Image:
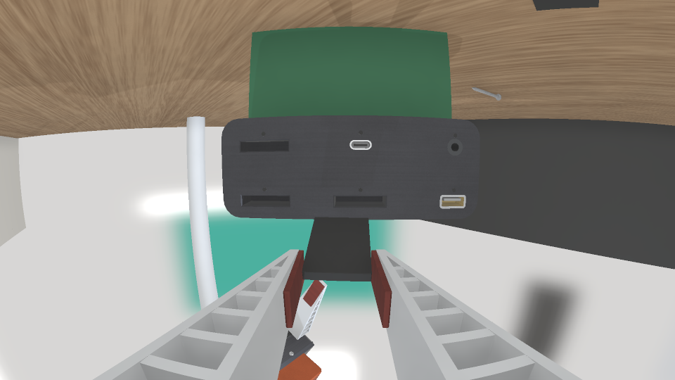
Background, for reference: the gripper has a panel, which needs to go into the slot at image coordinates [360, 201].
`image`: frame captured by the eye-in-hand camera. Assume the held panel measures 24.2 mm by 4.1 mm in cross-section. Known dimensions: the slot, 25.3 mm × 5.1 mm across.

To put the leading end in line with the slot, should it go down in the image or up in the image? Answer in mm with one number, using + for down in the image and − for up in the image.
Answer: -6.9
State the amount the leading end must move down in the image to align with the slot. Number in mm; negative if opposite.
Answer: -6.9
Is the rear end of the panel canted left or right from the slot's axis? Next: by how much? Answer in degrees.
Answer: 1° left
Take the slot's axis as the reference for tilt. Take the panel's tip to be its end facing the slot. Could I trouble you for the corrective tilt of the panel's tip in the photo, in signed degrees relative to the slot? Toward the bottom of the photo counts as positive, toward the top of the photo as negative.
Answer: +18°
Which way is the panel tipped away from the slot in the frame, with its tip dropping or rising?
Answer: rising
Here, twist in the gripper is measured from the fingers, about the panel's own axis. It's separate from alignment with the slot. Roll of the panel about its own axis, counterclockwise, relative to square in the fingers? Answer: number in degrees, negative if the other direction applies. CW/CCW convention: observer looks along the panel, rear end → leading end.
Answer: 1
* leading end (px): (341, 221)
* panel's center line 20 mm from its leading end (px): (339, 248)
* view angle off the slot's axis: 10°
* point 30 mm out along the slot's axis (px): (363, 215)
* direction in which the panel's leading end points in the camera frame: [0.06, -0.44, 0.90]
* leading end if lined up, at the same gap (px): (361, 206)
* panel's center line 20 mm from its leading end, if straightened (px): (340, 233)
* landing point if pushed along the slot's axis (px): (342, 215)
